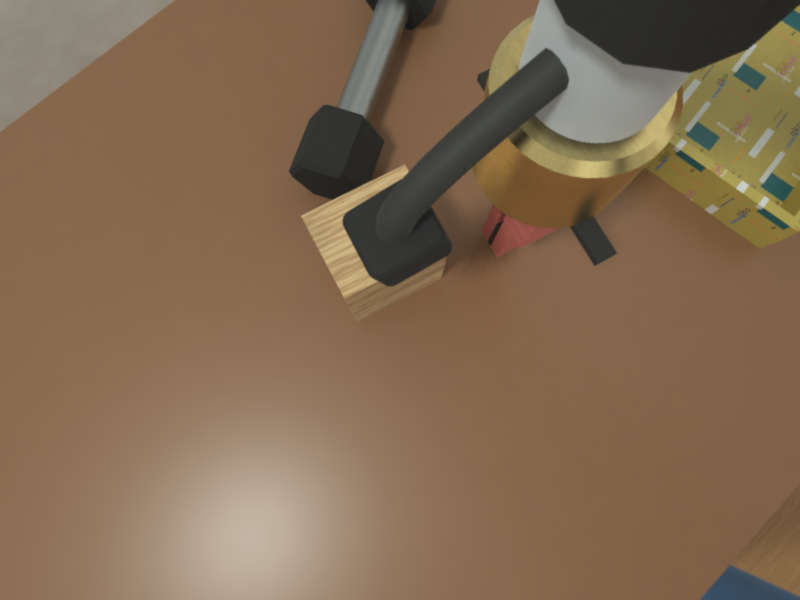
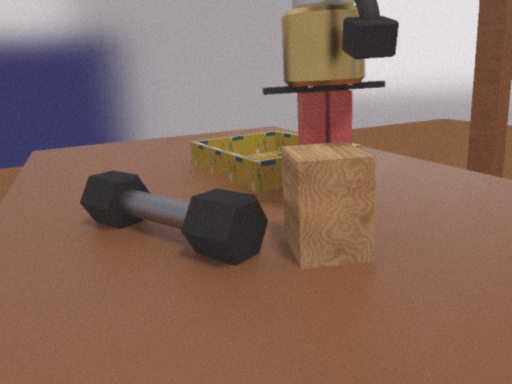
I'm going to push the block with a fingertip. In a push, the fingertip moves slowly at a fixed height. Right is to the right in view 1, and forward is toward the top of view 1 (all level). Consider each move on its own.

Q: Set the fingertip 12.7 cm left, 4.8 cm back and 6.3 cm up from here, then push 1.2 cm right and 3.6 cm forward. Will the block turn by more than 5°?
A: Yes.

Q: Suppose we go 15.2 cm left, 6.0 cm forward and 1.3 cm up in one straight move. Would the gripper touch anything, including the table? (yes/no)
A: yes

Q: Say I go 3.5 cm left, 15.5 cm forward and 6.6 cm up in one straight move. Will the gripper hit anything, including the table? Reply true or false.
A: false
